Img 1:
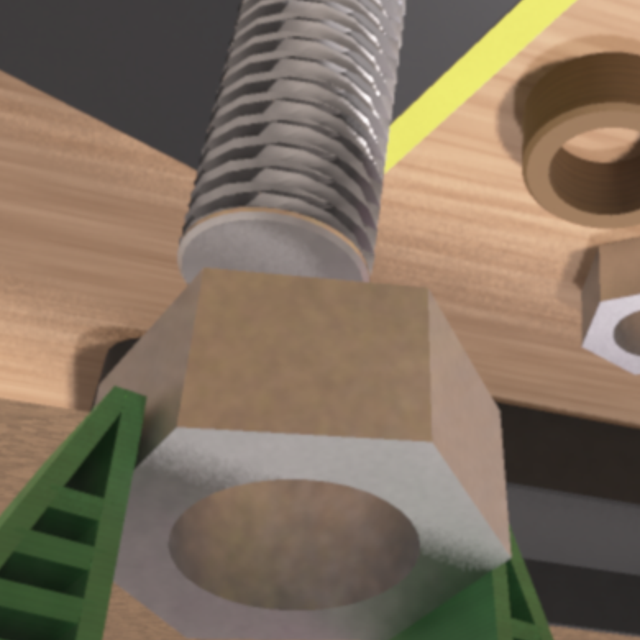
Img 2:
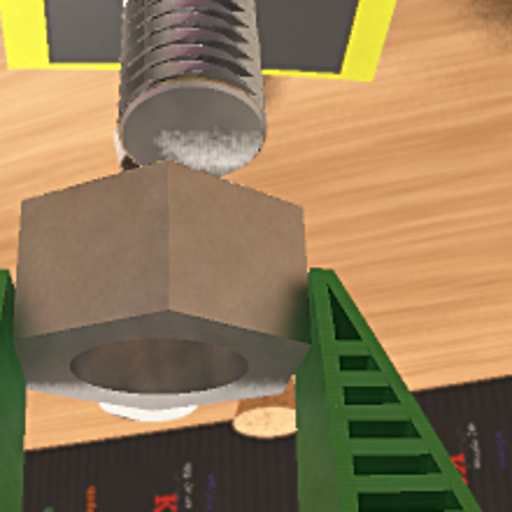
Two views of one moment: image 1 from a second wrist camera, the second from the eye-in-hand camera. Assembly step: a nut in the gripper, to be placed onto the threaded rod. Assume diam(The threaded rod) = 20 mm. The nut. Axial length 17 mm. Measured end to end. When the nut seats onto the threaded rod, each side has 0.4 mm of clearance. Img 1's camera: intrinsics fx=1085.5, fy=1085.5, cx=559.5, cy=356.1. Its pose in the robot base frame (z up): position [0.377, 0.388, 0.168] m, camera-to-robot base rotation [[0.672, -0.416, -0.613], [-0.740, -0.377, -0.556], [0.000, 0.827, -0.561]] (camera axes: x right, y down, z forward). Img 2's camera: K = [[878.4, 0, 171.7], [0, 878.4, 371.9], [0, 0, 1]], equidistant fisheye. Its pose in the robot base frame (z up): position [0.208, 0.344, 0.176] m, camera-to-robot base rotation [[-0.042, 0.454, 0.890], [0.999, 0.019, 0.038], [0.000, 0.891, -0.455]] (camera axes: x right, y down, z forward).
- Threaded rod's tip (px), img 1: (274, 278)
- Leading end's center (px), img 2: (159, 237)
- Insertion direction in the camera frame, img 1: [0.00, -0.83, 0.56]
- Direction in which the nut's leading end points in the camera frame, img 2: [-0.01, -0.95, 0.31]
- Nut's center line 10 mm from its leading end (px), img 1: (301, 482)
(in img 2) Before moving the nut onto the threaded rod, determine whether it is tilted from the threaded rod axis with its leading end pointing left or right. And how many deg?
0.2° left
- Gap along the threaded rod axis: 14 mm
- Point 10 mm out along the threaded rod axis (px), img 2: (193, 196)
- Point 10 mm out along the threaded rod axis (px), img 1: (258, 359)
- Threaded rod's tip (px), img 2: (192, 136)
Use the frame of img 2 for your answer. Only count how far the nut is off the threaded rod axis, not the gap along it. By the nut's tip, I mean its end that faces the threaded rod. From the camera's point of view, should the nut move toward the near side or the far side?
Toward the near side.
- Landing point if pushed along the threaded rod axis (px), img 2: (160, 152)
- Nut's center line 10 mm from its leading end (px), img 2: (159, 312)
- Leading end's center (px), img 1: (308, 395)
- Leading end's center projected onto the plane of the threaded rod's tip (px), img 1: (325, 280)
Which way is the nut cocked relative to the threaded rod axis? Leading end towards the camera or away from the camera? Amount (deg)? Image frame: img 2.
9.2° towards
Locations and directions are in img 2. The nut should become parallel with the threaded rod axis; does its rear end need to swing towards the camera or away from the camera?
Towards
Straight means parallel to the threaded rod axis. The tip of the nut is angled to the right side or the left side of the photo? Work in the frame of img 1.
It is angled to the left side.
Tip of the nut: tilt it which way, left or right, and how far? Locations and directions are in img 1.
3.3° to the right
